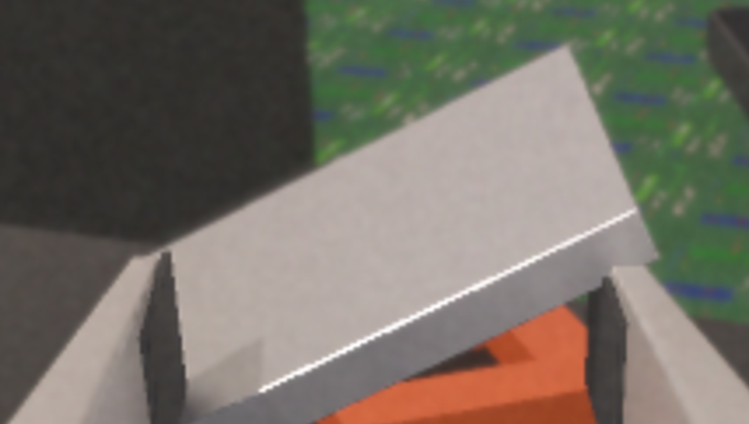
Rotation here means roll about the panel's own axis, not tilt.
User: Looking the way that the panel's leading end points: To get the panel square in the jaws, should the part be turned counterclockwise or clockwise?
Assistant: clockwise
